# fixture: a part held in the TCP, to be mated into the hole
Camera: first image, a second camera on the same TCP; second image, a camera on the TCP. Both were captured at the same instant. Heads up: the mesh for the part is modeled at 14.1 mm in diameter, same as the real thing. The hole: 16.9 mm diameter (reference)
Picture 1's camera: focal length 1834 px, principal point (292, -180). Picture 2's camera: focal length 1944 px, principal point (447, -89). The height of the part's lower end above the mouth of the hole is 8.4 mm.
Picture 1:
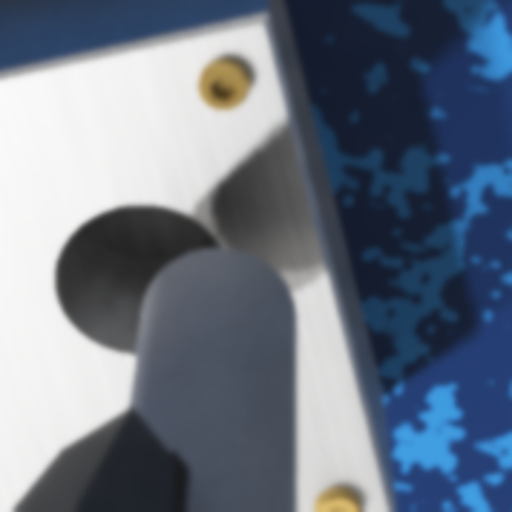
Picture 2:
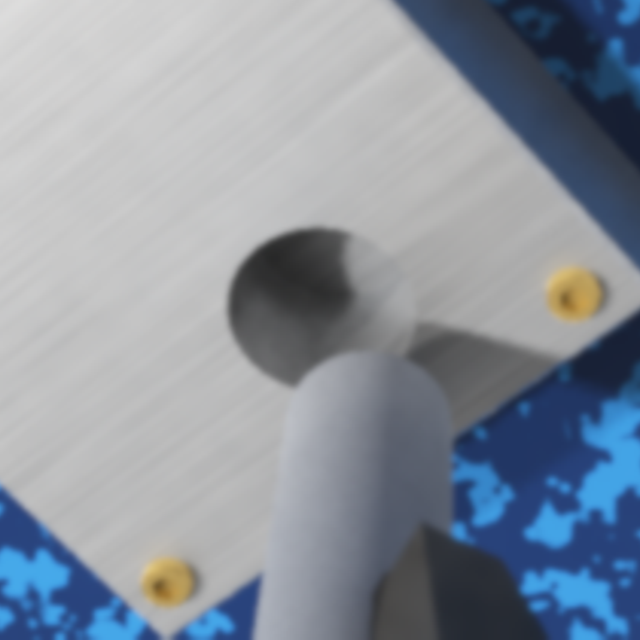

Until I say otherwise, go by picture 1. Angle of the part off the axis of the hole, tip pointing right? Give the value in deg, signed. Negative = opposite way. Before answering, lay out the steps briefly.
Tip at (219, 317)
20 mm back along its center line: (210, 453)
If it were straight, that would be at (219, 465)
The difference has a component of 9.5 px left
At about 12.44 px/mm, that's 9.5 / 12.44 = 0.8 mm
Its rear end leans asin(0.8 / 20) = 2° that way, so its tip points right
Answer: 2

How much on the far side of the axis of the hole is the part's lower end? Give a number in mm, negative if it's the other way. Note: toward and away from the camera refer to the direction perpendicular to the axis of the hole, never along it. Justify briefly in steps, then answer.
Picture 1: tip at (219, 317), hole at (141, 280)
Picture 2: tip at (369, 424), hole at (321, 311)
Let g be the gap along the axis, d the offset away from picture 1's camera, and s the offset to the right in picture 1
s ≈ 7.4 mm
In picture 1 it looks 2.9 mm out along the axis: 0.55 g + 0.83 d - 0.03 s = 2.9
In picture 2 it looks 5.7 mm across the axis (right is positive): -0.82 d + 0.57 s = 5.7
Solving: g = 8.4 mm, d = -1.8 mm
Answer: -1.8

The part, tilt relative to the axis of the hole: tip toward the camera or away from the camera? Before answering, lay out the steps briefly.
If it were straight, the part would be seen about 35° from end-on
It's seen about 32° from end-on
Its rear end leans 35 - 32 = 3° toward the camera, so its tip points away from the camera
Answer: away

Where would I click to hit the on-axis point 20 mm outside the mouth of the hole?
(131, 415)

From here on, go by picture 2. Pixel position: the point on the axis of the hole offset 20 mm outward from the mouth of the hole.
(297, 445)

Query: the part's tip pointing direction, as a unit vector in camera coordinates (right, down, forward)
[0.00, -0.28, 0.96]

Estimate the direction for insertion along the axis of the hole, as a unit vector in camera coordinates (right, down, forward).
[0.03, -0.34, 0.94]

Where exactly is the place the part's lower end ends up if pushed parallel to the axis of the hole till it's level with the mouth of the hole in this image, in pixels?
(375, 370)

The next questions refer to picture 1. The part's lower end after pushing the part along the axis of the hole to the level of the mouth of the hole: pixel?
(219, 265)

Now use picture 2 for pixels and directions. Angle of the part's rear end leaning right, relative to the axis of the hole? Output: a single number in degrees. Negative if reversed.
1

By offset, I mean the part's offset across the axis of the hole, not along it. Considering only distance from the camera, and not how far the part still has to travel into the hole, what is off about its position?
It is too far from the camera

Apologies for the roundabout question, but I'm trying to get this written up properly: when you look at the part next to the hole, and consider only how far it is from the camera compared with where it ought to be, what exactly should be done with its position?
Move it closer to the camera
